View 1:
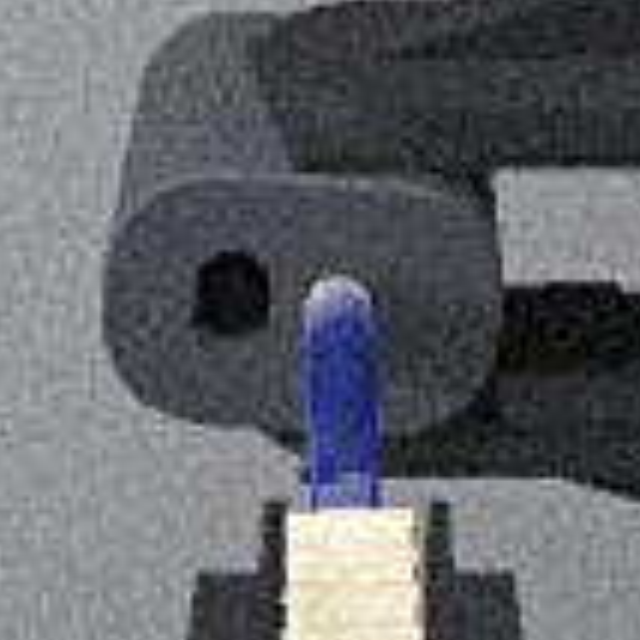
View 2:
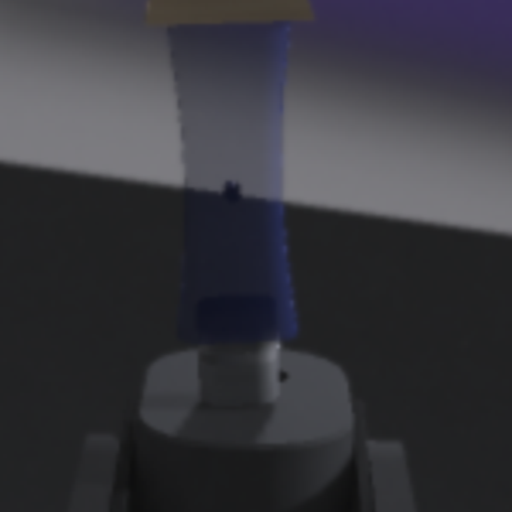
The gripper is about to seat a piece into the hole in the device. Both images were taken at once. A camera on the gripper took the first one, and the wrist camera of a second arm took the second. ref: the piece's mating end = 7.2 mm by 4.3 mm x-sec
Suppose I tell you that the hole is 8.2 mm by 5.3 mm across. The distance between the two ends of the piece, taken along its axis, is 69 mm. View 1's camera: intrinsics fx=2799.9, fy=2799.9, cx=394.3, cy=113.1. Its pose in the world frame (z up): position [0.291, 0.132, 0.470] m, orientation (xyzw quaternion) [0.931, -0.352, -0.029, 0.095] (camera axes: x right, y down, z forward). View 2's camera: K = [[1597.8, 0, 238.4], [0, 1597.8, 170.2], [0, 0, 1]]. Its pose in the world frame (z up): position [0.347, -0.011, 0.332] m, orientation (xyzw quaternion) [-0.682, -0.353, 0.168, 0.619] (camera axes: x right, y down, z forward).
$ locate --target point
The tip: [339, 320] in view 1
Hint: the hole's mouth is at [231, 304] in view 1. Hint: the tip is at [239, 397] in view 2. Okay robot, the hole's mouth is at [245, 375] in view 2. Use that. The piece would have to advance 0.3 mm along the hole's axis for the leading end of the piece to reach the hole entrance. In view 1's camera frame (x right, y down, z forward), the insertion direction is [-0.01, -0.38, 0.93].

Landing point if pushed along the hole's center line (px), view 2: [239, 400]
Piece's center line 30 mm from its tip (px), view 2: [229, 71]
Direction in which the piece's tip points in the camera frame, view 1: [-0.03, -0.42, 0.91]
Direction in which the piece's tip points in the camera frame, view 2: [0.03, 0.98, 0.22]

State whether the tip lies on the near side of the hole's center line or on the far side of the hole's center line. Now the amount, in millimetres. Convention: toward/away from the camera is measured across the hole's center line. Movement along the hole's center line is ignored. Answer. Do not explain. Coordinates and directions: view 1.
Far side, 0.6 mm

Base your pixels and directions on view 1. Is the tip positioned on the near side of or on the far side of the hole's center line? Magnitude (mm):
Far side, 0.6 mm

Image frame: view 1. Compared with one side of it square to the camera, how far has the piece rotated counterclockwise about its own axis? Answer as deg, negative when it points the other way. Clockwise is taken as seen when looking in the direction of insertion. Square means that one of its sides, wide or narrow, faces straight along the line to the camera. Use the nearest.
-2
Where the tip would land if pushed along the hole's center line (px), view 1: [339, 318]
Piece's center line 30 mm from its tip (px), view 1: [346, 572]

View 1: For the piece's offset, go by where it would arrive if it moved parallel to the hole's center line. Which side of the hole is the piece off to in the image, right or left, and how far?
Right, 7.4 mm

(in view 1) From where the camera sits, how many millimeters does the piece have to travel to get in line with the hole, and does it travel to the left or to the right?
7.4 mm, to the left
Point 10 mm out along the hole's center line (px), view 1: [224, 372]

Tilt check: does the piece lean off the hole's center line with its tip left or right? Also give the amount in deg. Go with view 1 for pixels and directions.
Left, 1°

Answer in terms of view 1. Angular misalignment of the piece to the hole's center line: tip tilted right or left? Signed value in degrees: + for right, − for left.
-1

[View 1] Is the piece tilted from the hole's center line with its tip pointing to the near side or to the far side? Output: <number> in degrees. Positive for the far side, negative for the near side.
-3

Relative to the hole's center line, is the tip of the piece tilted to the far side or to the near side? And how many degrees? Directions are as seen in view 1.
Near side, 3°
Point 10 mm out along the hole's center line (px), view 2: [247, 273]
